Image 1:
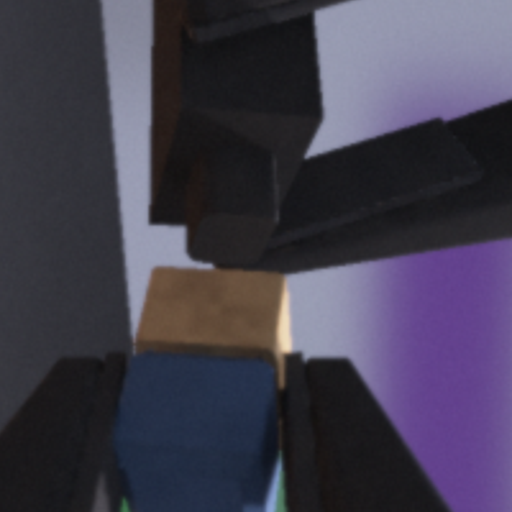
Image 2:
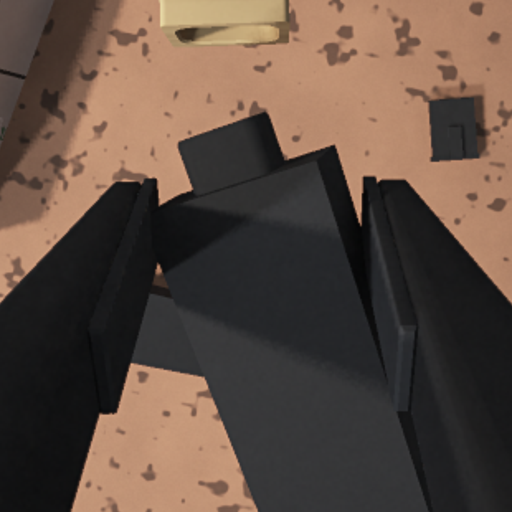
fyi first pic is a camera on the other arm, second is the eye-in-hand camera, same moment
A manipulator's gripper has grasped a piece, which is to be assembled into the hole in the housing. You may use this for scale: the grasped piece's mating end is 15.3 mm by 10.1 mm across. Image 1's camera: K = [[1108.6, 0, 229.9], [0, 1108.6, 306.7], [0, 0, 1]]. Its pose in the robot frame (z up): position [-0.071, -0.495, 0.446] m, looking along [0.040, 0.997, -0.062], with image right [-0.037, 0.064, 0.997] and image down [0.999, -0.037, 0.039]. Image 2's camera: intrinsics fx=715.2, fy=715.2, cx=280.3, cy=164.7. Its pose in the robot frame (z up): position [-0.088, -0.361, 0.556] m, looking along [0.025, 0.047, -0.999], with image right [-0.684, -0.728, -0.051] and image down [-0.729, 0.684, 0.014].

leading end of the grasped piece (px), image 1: (231, 240)
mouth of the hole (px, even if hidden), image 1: (225, 326)
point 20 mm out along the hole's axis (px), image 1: (247, 205)
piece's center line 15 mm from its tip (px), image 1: (227, 139)
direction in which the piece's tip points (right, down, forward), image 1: [0.03, 0.93, -0.38]
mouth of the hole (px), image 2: (228, 35)
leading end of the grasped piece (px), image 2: (222, 126)
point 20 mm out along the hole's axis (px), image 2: (231, 154)
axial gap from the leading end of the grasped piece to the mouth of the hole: 1.51 cm
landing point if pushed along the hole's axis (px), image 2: (219, 37)
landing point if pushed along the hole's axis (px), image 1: (213, 333)
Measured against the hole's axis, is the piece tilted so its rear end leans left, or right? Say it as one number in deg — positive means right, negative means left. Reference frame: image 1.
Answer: -11
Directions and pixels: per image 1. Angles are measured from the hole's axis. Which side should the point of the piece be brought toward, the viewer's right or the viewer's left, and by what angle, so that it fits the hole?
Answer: The viewer's left, 11°
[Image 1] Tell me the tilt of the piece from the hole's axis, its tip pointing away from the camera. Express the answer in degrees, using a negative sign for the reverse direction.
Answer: 15
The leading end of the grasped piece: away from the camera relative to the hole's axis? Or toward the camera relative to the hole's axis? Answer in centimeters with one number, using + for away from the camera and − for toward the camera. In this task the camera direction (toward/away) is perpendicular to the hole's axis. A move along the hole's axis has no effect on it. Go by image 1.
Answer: 0.19
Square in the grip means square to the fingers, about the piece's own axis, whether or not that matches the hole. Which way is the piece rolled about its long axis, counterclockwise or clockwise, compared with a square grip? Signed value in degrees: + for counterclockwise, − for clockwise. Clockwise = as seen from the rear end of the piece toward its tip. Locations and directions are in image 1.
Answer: 15
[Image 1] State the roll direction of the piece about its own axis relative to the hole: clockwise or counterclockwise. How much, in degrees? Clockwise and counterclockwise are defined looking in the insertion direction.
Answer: counterclockwise, 16 deg
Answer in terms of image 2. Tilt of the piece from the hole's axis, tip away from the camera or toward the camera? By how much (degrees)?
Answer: toward, 7 deg
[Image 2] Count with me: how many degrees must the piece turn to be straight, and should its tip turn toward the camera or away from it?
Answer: 7 degrees, away from the camera.
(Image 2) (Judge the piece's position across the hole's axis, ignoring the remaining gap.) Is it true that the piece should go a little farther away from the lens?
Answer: No
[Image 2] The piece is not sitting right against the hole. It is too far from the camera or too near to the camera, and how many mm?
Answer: Too far from the camera, by 1.6 mm.
